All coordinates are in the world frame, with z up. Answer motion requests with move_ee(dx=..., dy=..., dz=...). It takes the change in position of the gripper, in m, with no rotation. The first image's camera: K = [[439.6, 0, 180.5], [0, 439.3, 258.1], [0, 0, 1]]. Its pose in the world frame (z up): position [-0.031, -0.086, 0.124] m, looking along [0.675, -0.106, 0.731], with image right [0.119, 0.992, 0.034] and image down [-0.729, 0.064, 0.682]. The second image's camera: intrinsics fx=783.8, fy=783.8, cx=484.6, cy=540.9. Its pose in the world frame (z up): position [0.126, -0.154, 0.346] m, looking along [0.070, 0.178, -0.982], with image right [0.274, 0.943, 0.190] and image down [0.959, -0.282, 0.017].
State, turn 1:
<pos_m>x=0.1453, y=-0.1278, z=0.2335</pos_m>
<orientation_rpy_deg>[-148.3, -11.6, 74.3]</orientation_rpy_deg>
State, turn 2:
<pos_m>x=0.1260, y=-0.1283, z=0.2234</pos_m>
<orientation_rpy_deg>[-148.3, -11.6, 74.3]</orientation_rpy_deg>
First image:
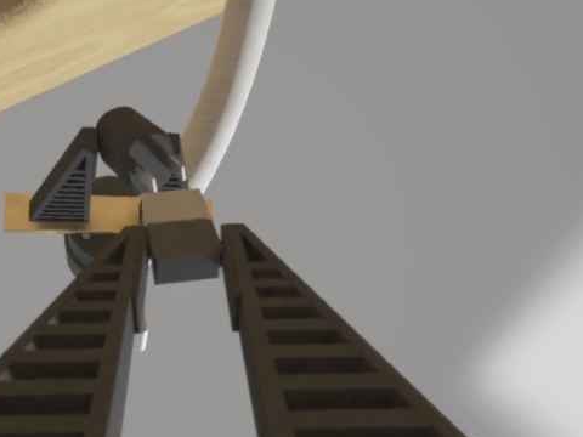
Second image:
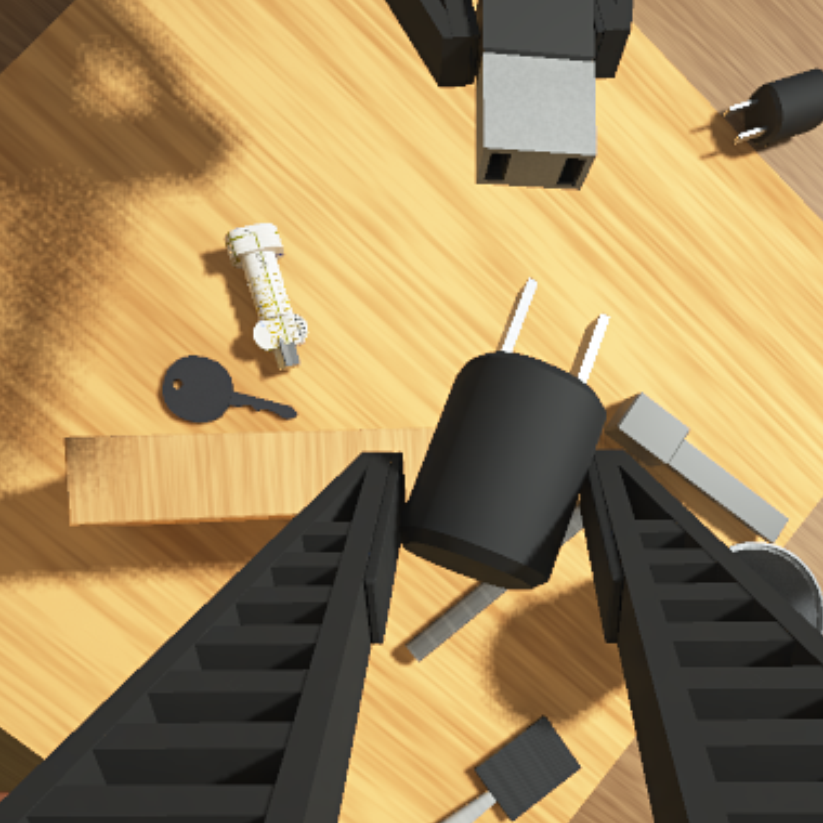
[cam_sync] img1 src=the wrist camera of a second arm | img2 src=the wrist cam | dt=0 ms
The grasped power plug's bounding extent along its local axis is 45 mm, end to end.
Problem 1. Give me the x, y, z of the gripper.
x=0.1260, y=-0.1283, z=0.2234
